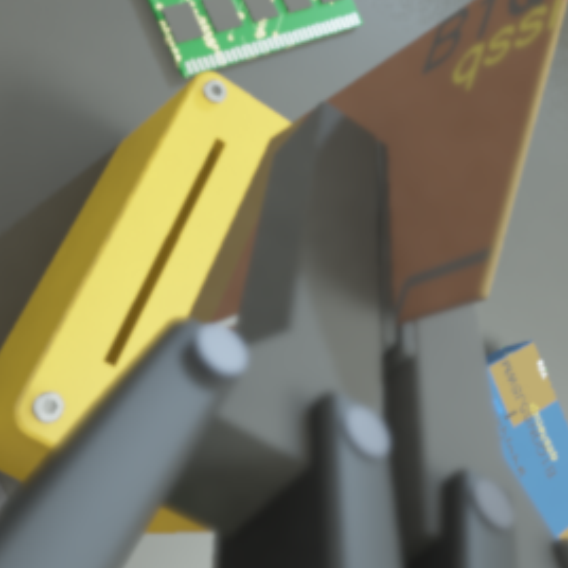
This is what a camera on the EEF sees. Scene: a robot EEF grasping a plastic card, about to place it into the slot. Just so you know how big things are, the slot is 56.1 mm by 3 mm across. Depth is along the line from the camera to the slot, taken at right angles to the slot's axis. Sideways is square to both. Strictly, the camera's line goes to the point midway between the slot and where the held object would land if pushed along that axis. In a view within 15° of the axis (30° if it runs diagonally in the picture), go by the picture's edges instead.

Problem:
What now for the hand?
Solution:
Shift the plastic card 6.8 mm toward the top of the picture and 10.2 mm further from the camera. Then guide it straight in.
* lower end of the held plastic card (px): (215, 257)
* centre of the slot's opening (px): (169, 243)
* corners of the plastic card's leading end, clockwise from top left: (266, 143), (270, 146), (156, 392), (151, 390)
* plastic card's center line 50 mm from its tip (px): (367, 177)
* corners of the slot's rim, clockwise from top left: (216, 136), (227, 143), (115, 368), (102, 361)
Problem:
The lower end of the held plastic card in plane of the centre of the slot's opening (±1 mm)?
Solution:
no
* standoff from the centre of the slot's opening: 33.8 mm
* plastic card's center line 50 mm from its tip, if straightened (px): (367, 177)
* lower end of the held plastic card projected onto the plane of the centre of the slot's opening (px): (145, 294)
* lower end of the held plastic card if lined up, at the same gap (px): (240, 200)
